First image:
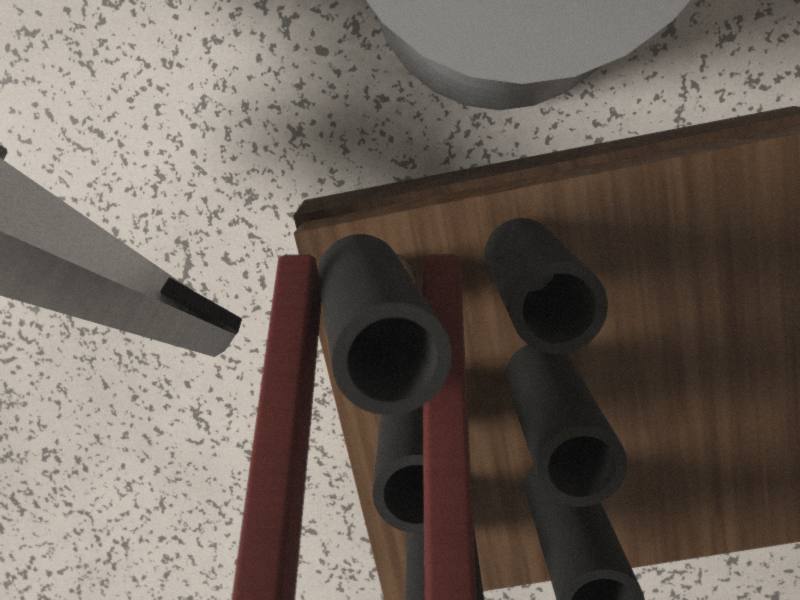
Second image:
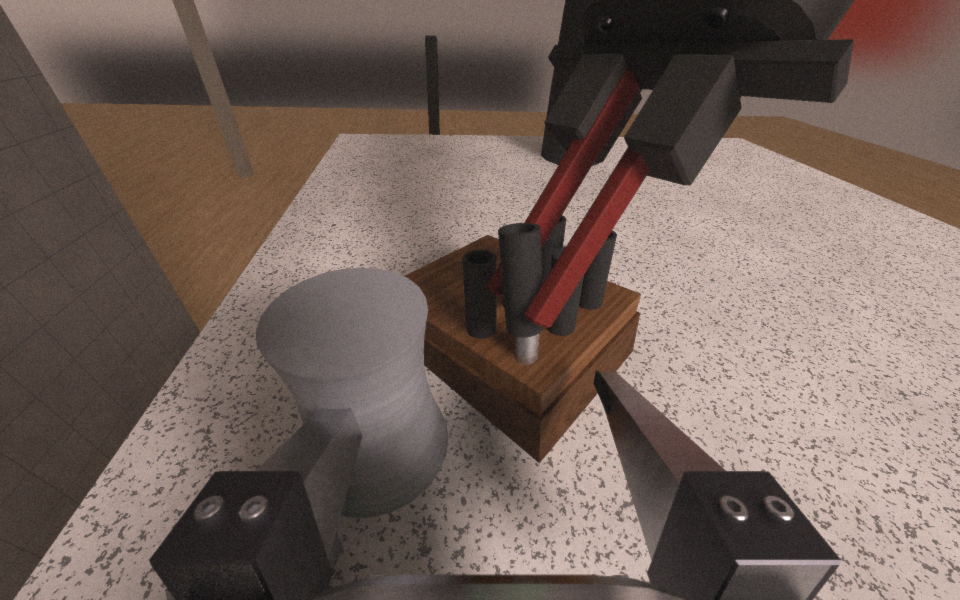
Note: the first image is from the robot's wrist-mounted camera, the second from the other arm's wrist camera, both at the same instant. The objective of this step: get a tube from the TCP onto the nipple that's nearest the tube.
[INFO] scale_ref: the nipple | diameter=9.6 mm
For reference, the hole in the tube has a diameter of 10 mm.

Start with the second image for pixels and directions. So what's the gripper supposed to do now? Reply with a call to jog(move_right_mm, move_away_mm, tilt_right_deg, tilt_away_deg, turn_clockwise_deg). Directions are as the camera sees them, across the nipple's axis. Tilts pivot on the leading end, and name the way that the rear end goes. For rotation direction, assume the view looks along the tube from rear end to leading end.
jog(1.1, 7.1, 6, -8, 0)
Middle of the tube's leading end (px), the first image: (359, 274)
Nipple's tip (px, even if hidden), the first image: (388, 297)
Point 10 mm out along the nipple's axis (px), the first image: (386, 314)
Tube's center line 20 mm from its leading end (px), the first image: (374, 313)
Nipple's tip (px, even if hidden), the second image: (527, 330)
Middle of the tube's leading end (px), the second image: (524, 327)
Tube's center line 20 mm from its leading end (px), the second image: (521, 276)
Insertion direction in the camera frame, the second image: [0.02, 0.82, 0.57]
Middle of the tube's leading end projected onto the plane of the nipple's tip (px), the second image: (523, 342)
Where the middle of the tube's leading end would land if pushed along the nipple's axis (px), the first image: (362, 264)
